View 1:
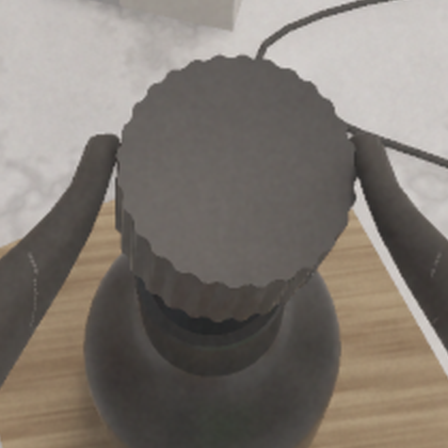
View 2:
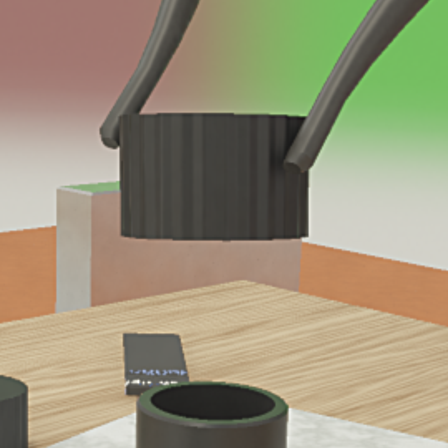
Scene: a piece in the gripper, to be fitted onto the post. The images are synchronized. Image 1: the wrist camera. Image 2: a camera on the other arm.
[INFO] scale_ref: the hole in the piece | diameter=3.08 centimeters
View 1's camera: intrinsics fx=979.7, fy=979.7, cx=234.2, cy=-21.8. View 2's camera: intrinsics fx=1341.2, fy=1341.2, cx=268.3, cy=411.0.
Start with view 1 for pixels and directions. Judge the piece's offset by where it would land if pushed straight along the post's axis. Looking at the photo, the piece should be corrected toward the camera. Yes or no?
No
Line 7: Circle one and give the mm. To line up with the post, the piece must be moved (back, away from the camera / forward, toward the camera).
Back, away from the camera, 1.2 mm
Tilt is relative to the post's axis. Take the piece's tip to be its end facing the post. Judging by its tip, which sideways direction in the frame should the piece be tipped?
Right
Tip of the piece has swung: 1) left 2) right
1
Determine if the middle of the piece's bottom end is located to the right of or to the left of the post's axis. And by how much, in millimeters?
1.7 mm right
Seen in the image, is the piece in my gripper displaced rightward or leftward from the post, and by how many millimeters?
Rightward, 1.7 mm
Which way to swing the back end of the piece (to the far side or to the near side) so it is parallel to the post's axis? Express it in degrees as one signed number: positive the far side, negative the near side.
5
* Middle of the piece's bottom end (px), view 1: [222, 210]
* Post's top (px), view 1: [212, 270]
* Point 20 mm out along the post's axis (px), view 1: [212, 230]
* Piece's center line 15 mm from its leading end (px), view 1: [233, 179]
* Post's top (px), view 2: [212, 401]
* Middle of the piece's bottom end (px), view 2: [214, 236]
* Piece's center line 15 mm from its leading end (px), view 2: [214, 154]
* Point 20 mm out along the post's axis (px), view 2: [217, 299]
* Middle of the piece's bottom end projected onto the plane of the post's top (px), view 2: [208, 398]
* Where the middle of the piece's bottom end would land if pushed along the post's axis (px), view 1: [221, 276]
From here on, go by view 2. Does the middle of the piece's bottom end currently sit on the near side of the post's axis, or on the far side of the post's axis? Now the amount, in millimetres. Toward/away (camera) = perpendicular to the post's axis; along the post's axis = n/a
1.9 mm to the far side
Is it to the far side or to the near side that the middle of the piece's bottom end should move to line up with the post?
Near side
